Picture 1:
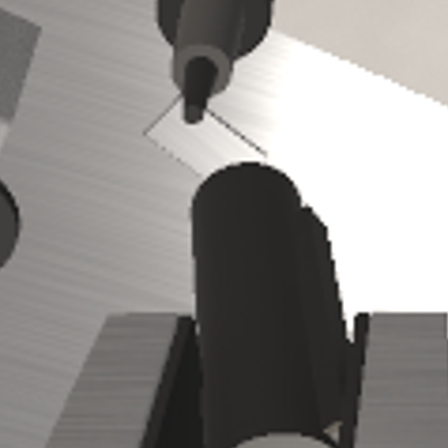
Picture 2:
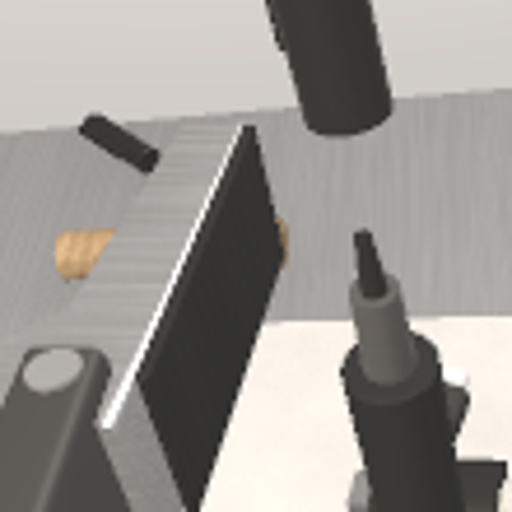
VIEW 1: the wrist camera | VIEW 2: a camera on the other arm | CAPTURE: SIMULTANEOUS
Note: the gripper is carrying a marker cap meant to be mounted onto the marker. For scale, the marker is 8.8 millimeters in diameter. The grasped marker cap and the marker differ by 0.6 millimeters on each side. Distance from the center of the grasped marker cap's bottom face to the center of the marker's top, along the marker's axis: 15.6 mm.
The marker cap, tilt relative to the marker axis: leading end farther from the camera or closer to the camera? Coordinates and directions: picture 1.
farther
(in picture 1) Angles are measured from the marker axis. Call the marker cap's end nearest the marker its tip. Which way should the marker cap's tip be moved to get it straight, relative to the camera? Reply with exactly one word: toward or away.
toward
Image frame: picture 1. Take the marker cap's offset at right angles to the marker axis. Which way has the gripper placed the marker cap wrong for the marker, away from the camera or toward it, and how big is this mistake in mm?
Away from the camera, 2 mm.
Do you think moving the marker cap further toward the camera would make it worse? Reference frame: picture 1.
No
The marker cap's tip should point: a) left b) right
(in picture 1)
b
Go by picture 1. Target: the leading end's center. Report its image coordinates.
(246, 208)
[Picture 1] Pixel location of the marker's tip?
(192, 115)
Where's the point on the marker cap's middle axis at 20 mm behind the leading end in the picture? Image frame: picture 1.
(258, 314)
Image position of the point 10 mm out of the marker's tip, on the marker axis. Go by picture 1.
(184, 158)
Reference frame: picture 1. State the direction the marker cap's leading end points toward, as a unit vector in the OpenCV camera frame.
[-0.20, -0.67, 0.72]
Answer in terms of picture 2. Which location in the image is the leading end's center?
(349, 114)
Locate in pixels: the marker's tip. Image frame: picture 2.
(362, 235)
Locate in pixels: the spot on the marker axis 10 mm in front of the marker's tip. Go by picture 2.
(351, 182)
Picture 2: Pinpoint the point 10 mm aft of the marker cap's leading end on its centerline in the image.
(334, 51)
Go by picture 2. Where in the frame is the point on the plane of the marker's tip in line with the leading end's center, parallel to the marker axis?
(366, 198)
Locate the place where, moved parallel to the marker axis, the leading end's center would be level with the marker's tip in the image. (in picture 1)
(255, 138)
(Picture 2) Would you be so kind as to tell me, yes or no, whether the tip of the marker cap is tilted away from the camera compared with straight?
No
